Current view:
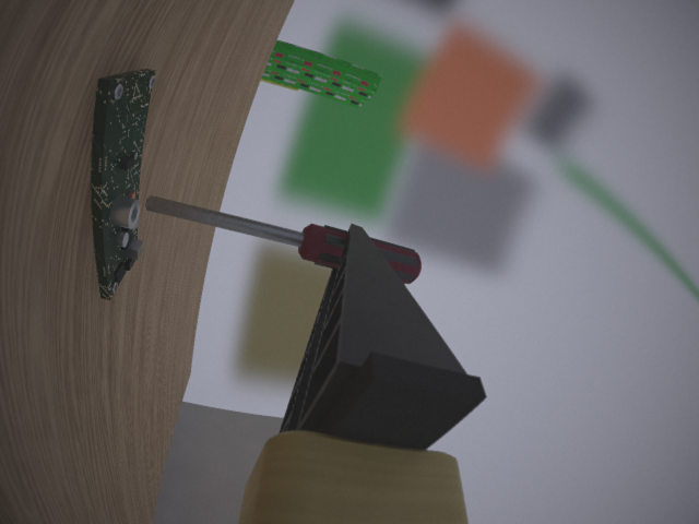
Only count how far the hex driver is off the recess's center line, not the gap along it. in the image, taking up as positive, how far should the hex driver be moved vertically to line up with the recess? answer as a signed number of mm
-7.2 mm
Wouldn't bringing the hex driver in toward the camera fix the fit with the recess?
Yes
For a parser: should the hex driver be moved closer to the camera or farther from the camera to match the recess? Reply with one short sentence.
It should be moved closer to the camera.
